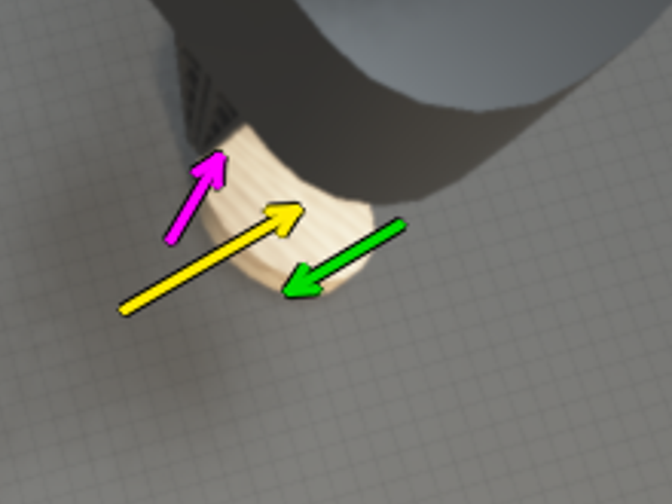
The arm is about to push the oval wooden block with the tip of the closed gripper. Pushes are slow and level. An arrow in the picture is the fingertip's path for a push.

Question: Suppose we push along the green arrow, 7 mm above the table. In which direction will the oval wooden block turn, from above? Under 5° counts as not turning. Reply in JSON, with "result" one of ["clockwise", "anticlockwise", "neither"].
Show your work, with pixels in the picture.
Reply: The push goes from [400, 224] to [289, 291].
In the picture, it goes mostly left.
The center of mass is at [279, 208]. Projected to the push's height, it's at [276, 214].
The push's line passes below the center of mass.
Pushing left, below the center of mass, turns it clockwise.
Answer: {"result": "clockwise"}
